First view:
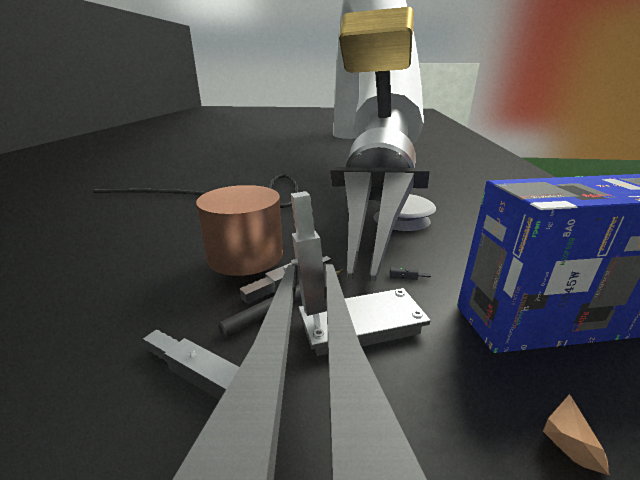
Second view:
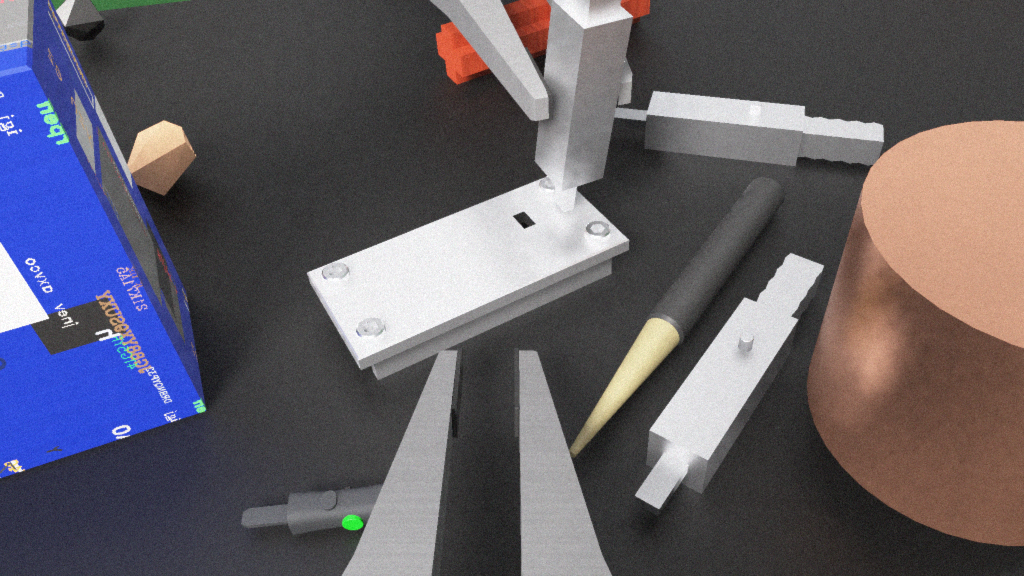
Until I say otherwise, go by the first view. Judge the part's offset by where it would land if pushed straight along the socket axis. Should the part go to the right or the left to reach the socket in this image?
The right
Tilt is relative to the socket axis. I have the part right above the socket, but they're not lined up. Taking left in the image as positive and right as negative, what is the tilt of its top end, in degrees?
6°
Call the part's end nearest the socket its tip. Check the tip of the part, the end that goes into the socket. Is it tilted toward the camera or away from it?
Toward the camera
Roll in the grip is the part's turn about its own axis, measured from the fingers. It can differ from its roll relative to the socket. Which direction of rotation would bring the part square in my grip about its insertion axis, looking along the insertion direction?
Clockwise
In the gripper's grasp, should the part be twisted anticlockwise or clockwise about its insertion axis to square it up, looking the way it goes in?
Clockwise
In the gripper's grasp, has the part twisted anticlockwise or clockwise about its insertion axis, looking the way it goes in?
Anticlockwise
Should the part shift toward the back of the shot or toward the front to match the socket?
Toward the back
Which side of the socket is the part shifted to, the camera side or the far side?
The camera side, 2.3 mm.
